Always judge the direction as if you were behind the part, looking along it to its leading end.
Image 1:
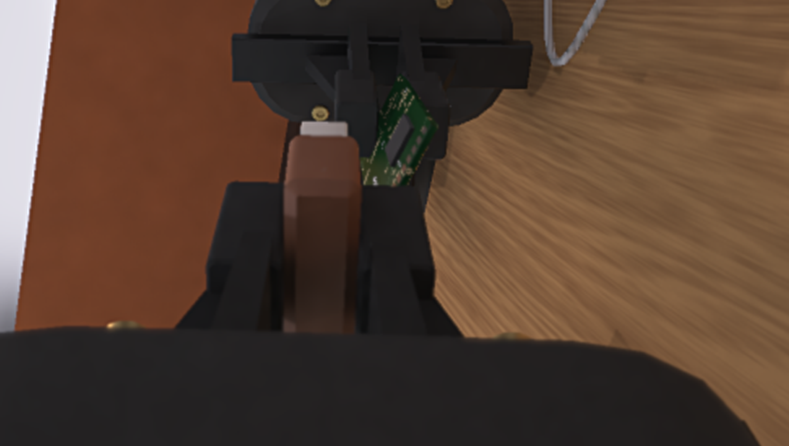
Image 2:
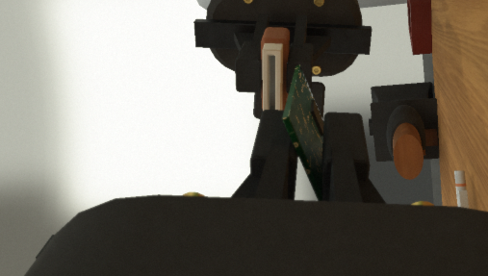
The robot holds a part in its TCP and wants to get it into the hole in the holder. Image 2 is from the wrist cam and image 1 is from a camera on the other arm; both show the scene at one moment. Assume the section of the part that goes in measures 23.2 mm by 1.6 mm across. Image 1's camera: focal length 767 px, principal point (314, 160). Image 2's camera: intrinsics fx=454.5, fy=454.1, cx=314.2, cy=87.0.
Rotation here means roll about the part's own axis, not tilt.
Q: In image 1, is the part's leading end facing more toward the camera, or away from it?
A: toward
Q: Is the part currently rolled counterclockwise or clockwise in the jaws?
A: counterclockwise
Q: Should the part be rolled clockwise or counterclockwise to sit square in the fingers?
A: clockwise
